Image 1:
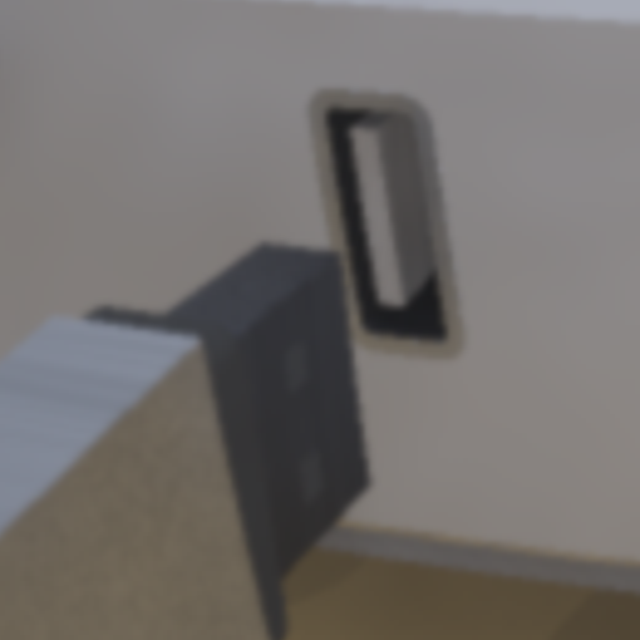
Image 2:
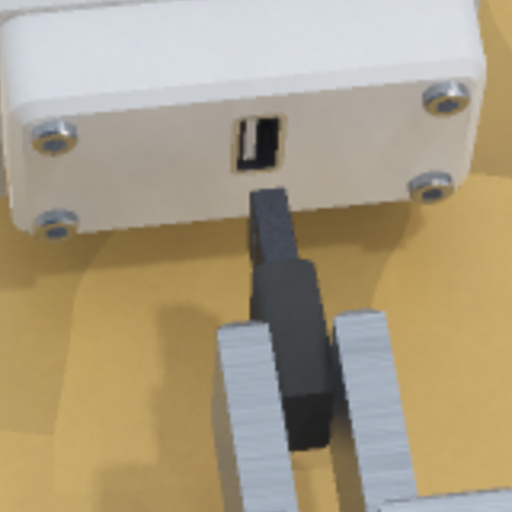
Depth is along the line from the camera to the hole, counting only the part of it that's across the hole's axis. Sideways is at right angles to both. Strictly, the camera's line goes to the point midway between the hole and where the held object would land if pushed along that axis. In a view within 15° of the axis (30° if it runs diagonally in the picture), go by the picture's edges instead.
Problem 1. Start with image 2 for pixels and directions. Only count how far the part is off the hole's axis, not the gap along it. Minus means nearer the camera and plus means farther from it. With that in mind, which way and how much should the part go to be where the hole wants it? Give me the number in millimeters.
-2.9 mm
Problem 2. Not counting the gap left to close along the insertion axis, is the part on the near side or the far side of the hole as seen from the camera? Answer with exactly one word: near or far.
far
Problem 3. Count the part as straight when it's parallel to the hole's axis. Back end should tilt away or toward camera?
away
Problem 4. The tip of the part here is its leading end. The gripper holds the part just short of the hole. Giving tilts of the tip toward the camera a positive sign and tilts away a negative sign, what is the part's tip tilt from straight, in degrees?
-6°
